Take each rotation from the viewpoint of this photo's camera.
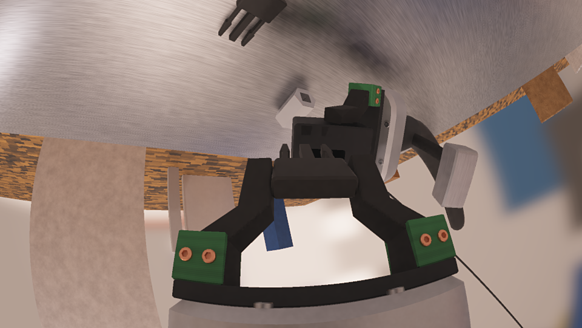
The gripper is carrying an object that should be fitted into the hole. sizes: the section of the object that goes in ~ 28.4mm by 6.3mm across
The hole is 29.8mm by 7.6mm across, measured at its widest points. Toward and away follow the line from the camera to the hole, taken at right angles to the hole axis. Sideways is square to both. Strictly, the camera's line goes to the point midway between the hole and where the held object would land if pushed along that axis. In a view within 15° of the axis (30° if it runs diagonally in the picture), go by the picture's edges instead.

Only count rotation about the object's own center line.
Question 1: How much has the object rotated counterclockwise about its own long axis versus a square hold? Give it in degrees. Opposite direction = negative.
-2
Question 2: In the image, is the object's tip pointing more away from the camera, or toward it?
Away
